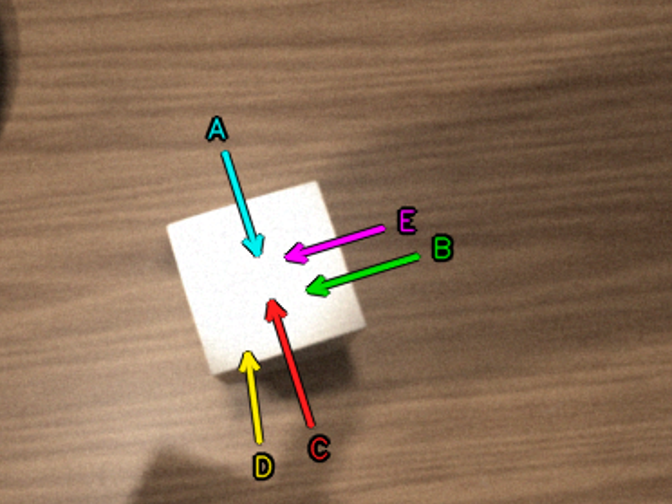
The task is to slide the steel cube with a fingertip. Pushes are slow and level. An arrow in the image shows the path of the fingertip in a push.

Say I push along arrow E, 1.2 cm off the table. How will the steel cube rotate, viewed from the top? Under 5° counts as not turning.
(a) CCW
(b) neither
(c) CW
a

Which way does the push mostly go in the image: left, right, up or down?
left

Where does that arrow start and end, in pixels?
From [382, 228] to [288, 257]
